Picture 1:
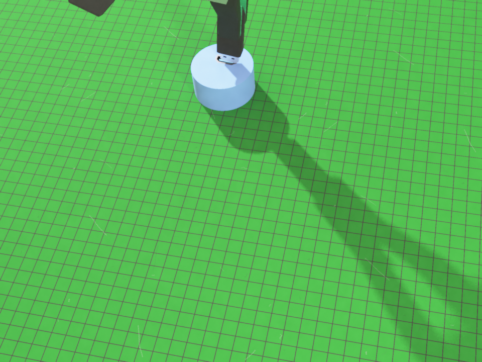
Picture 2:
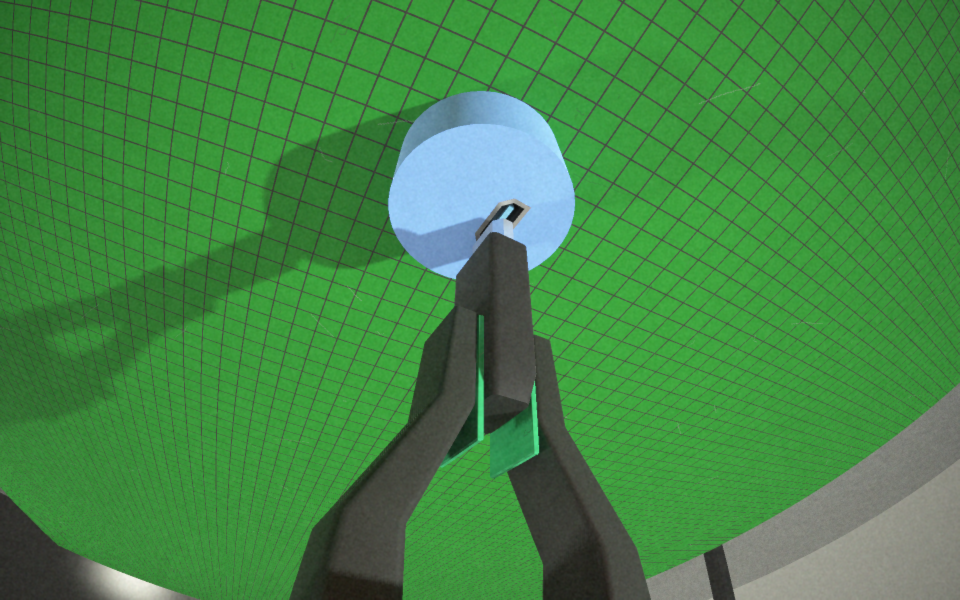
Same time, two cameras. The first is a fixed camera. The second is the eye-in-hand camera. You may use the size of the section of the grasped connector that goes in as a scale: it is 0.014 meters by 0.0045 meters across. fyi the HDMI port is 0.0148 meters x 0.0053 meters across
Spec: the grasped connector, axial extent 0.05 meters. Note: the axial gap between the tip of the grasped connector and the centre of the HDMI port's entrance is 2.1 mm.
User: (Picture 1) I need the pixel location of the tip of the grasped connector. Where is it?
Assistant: (229, 59)

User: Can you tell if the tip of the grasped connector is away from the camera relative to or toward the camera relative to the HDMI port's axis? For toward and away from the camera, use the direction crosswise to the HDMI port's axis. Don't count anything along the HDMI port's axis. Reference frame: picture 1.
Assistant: toward

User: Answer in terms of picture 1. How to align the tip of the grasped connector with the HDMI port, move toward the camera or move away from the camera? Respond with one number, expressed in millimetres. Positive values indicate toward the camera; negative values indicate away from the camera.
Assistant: -2

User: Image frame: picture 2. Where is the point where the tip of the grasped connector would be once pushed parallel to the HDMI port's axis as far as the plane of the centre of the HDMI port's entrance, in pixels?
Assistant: (489, 232)

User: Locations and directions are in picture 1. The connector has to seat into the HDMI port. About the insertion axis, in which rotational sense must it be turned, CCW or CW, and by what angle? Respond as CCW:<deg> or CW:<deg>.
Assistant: CW:2.6

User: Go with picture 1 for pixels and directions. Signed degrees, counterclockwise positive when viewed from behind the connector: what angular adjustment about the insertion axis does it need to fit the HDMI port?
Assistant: -2.6

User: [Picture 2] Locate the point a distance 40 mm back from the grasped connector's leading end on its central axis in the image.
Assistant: (490, 371)

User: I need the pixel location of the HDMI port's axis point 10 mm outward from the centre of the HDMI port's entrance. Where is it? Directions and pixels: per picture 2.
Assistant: (501, 248)

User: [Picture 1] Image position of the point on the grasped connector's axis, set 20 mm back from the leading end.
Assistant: (230, 40)

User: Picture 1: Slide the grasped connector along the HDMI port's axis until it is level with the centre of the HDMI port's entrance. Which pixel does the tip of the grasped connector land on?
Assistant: (229, 61)

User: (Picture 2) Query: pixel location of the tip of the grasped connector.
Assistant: (490, 236)

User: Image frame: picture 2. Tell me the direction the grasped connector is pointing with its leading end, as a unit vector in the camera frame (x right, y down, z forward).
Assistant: [0.01, -0.75, 0.66]

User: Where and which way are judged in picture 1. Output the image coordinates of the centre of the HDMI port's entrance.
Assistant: (226, 60)

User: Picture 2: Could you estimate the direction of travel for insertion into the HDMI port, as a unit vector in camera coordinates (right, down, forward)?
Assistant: [-0.02, -0.68, 0.73]

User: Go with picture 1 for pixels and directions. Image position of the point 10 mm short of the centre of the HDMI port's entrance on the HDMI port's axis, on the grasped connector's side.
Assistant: (225, 50)

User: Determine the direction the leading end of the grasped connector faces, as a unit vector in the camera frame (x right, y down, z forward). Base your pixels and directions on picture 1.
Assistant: [-0.04, 0.57, 0.82]

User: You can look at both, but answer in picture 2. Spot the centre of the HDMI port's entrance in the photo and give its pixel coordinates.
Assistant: (499, 224)
